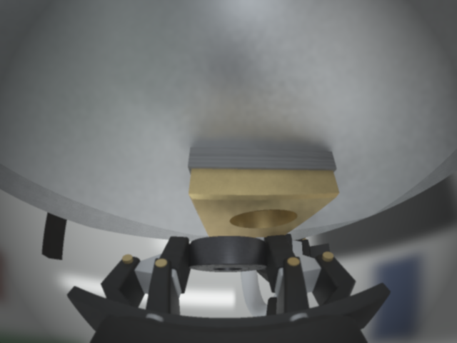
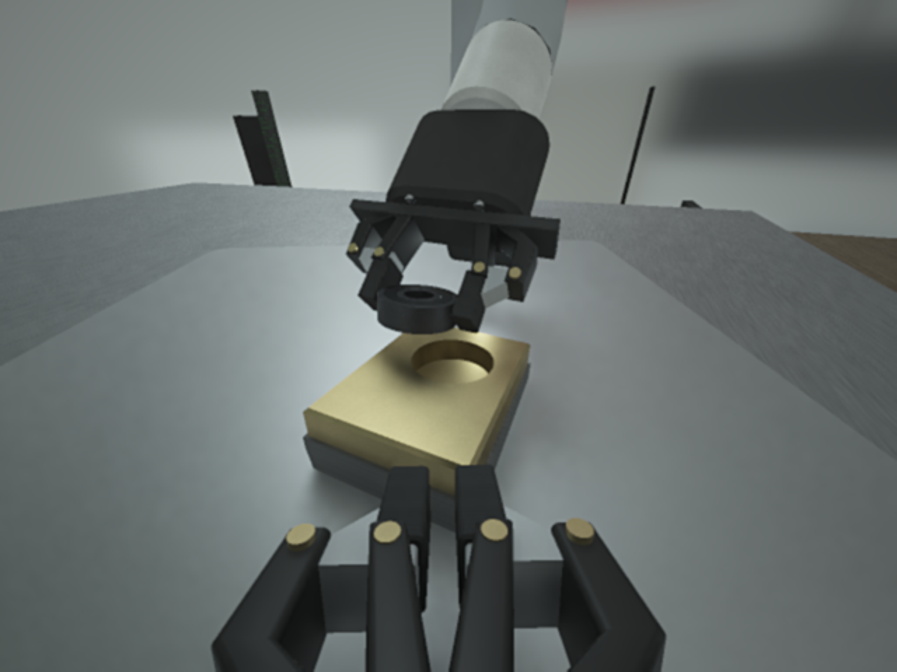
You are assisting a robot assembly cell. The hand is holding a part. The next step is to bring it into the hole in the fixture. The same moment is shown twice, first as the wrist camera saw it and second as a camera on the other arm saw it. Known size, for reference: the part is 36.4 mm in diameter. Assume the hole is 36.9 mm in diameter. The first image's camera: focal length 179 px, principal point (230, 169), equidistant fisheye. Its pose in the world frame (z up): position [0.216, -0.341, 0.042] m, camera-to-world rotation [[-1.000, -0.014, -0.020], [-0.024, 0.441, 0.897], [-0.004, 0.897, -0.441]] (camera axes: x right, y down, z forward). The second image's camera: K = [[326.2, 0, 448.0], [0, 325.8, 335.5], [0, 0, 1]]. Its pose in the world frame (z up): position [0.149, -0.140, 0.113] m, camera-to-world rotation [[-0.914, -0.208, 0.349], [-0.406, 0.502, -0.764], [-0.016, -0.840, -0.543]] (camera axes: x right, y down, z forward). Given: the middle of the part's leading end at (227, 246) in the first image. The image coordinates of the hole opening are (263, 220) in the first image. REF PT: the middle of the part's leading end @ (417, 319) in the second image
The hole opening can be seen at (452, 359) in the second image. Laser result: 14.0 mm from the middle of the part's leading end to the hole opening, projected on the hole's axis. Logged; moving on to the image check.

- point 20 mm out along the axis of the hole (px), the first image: (265, 257)
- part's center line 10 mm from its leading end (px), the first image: (227, 265)
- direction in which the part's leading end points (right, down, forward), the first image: [-0.02, -0.79, 0.61]
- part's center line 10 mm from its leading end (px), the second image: (418, 298)
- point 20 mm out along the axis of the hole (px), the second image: (454, 318)
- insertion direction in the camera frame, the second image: [-0.02, 0.88, 0.47]
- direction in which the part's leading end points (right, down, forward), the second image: [-0.08, 0.92, 0.39]
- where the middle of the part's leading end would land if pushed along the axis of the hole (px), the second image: (418, 345)
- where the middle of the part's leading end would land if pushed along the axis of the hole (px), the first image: (227, 218)

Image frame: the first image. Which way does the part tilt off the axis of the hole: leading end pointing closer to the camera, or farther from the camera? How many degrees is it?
farther, 6°

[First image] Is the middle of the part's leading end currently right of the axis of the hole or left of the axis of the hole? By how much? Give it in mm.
left, 18.8 mm

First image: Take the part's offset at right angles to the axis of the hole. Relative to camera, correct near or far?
Far

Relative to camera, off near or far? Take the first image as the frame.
Near

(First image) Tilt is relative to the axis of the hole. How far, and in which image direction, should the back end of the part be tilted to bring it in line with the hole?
2° to the left

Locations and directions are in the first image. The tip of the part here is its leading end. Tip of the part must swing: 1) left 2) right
2

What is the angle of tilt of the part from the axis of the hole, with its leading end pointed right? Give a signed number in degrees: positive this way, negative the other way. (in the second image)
-3

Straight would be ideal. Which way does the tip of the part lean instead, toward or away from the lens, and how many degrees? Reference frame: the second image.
Toward the lens, 5°

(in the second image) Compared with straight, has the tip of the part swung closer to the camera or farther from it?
closer
